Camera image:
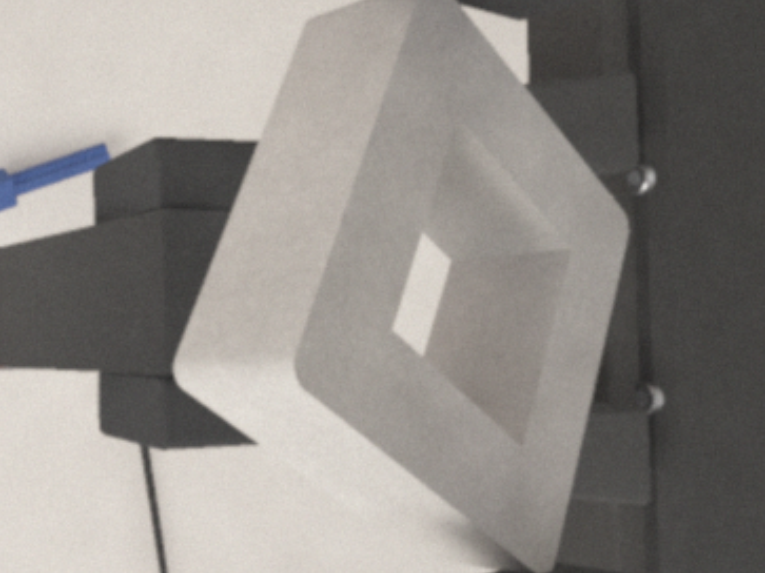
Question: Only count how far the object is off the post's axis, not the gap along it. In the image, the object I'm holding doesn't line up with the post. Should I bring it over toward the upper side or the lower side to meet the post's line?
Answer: upper
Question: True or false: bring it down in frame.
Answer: False
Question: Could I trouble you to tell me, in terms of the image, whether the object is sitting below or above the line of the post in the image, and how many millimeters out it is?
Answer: Below, 2 mm
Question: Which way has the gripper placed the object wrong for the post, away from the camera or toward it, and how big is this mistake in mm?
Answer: Toward the camera, 3 mm.
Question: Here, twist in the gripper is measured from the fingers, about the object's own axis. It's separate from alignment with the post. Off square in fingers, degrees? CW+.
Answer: +31°
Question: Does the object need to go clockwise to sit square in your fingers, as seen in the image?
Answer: No
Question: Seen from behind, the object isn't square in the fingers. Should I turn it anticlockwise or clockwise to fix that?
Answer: anticlockwise
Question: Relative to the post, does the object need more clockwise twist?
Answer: No.
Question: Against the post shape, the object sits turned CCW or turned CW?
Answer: CW
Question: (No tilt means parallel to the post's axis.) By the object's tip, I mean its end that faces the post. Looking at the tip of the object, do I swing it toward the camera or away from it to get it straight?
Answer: Away
